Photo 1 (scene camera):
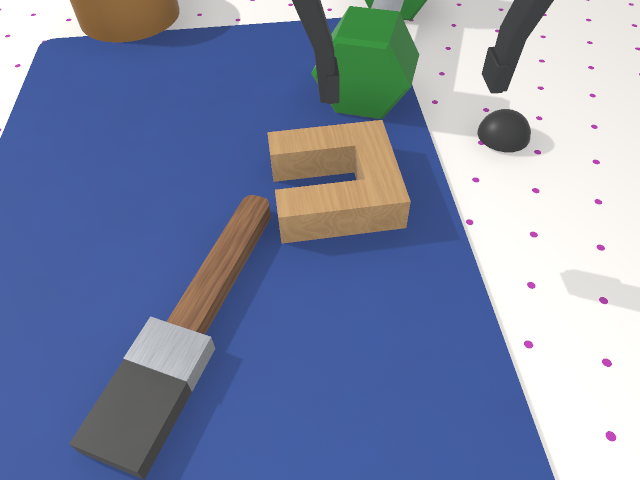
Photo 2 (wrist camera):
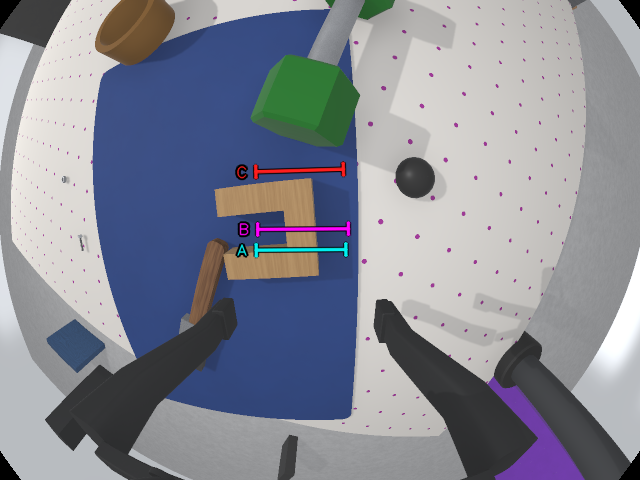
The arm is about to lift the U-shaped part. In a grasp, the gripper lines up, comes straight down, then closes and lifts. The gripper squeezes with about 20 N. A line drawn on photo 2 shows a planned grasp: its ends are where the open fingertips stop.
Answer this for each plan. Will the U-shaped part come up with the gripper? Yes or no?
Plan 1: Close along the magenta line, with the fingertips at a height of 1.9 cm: Yes
